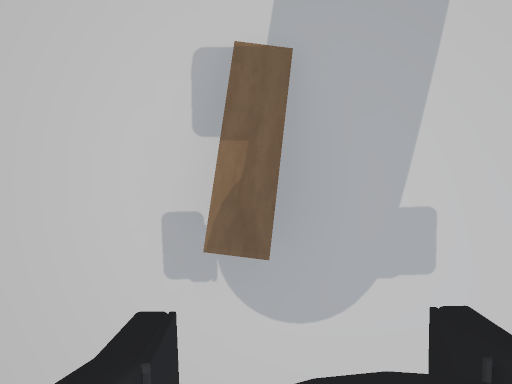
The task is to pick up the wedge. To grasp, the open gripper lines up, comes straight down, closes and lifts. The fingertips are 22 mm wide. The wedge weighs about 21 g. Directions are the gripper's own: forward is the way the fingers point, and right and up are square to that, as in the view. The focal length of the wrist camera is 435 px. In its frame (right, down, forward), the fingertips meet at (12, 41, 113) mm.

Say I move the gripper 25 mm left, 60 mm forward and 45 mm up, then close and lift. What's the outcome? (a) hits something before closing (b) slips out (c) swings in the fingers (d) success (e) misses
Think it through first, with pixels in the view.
Open fingertips: (138, 168) and (306, 165)
Their height above the table: 18 mm
Way in: clear.
The fingers overlap it by 8 mm from their tips.
Width at the pads: 24 mm
Once gripped, the pads press on it head-on.
Weight: about 21 g
Center of mass: (247, 172), 1 mm horizontally from the middle of where it's gripped
The pads can hold that.
Answer: d
